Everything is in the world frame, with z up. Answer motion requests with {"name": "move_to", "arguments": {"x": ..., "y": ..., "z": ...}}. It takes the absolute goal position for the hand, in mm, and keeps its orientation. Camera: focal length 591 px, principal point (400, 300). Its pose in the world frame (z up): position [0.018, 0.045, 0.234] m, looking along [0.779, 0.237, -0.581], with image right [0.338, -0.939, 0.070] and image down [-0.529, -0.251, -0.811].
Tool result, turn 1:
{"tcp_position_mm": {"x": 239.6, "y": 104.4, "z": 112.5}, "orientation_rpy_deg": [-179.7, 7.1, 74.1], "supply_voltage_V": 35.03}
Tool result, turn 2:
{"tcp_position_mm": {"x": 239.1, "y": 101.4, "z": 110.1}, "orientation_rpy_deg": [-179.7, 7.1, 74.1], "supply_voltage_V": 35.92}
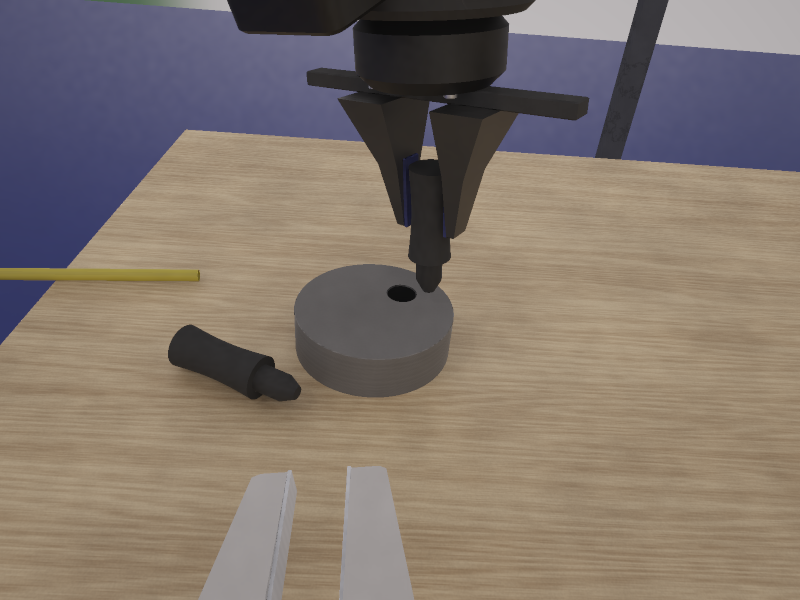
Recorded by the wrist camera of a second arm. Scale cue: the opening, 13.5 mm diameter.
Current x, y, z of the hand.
{"x": 239.1, "y": 101.4, "z": 110.1}
